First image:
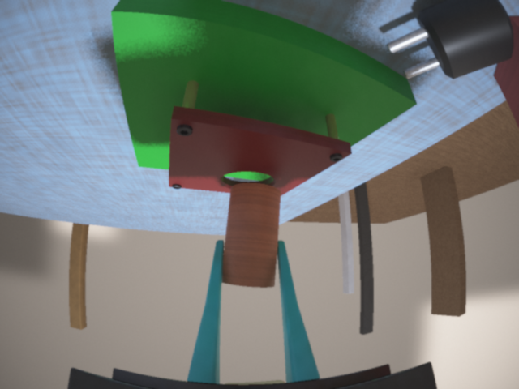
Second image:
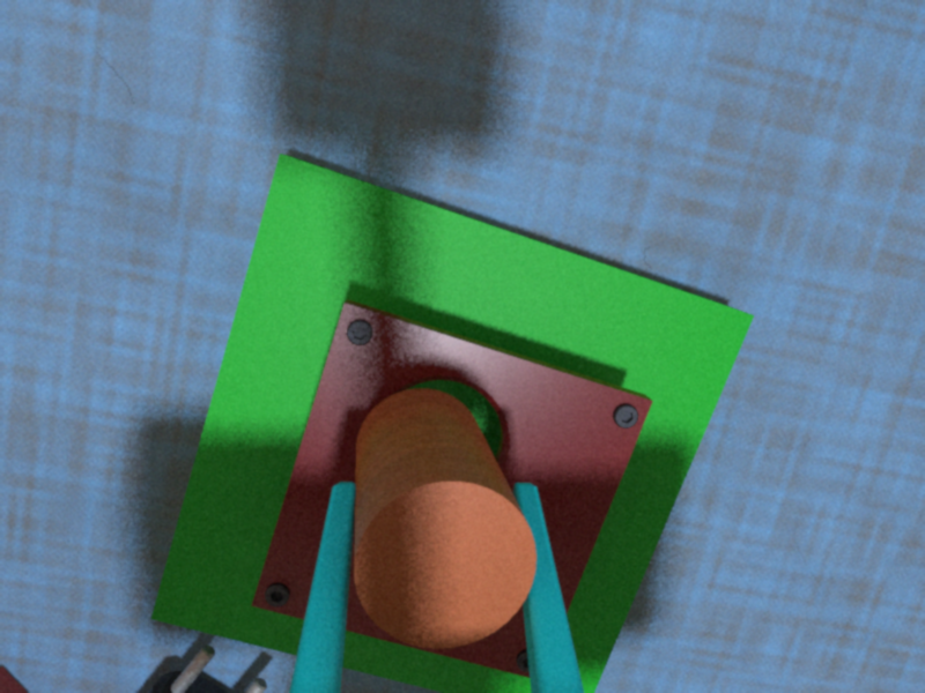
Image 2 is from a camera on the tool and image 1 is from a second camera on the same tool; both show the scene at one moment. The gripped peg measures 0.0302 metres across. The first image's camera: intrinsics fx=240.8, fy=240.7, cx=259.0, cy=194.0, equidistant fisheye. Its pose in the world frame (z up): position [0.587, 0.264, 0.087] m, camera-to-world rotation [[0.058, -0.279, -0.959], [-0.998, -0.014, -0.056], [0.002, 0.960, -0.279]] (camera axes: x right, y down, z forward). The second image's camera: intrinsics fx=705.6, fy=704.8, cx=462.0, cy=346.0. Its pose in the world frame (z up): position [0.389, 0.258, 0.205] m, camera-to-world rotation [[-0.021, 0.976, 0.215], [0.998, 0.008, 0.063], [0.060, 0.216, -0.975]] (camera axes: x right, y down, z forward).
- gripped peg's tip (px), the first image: (255, 191)
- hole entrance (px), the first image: (247, 182)
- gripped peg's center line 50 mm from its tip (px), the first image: (248, 276)
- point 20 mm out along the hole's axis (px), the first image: (246, 214)
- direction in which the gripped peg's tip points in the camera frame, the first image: [0.08, -0.96, 0.28]
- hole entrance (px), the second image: (440, 442)
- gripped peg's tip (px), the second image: (419, 449)
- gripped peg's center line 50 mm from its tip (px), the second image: (443, 553)
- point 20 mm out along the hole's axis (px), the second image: (443, 474)
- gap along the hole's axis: 5.5 mm
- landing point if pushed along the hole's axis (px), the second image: (419, 441)
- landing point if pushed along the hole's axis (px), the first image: (255, 182)
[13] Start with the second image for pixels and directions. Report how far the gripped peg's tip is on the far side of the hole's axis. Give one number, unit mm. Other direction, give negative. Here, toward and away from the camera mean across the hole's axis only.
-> -0.7
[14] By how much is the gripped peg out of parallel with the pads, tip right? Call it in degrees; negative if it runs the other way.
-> -5
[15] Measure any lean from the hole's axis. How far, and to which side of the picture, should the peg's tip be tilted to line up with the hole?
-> 5° to the right
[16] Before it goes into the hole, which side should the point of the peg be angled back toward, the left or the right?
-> It should be angled back toward the right.
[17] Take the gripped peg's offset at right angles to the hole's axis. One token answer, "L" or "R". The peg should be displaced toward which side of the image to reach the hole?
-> R
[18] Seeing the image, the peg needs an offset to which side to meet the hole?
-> The right
